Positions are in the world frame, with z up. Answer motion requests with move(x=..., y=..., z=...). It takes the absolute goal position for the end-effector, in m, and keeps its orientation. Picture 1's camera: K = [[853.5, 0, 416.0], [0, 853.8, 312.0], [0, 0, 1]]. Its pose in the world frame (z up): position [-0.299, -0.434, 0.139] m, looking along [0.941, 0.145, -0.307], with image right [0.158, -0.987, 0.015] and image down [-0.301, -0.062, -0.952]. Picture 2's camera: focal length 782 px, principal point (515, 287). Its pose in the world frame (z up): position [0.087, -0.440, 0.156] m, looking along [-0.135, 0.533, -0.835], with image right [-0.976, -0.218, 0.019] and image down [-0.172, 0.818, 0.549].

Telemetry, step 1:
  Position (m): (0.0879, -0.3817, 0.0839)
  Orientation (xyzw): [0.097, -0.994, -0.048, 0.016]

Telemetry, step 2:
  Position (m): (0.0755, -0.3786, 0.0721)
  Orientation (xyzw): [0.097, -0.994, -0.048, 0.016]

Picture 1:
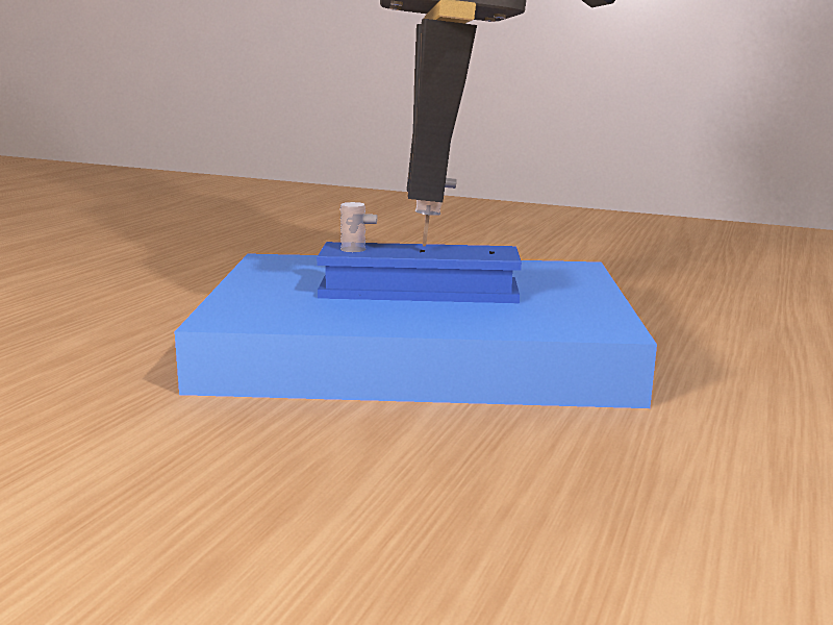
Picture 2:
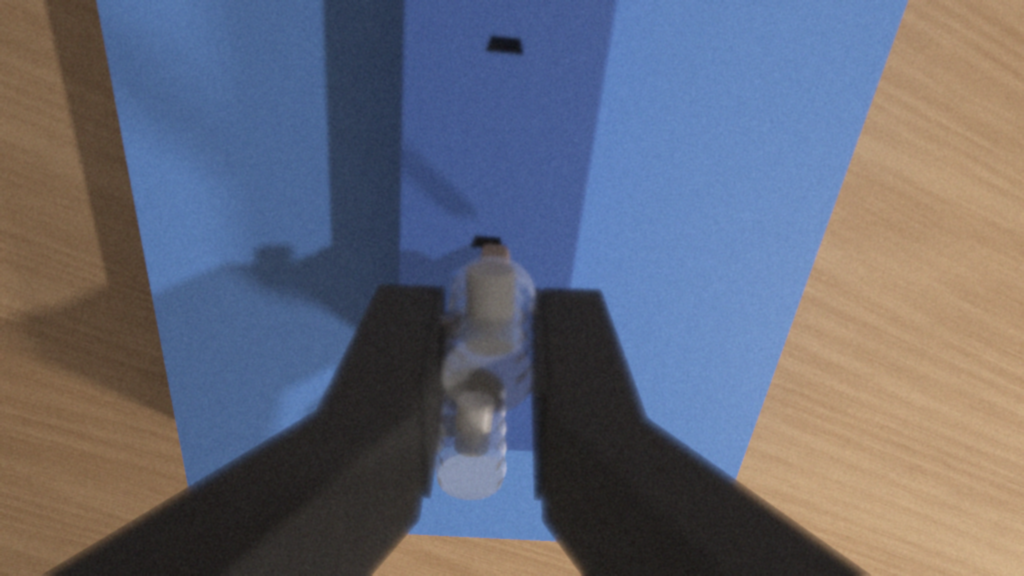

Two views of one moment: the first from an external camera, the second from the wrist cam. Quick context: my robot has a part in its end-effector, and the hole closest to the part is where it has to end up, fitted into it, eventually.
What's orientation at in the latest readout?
[0.097, -0.994, -0.048, 0.016]
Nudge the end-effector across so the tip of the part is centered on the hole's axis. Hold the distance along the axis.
move(x=0.0767, y=-0.3778, z=0.0721)
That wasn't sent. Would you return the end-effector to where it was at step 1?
move(x=0.0879, y=-0.3817, z=0.0839)
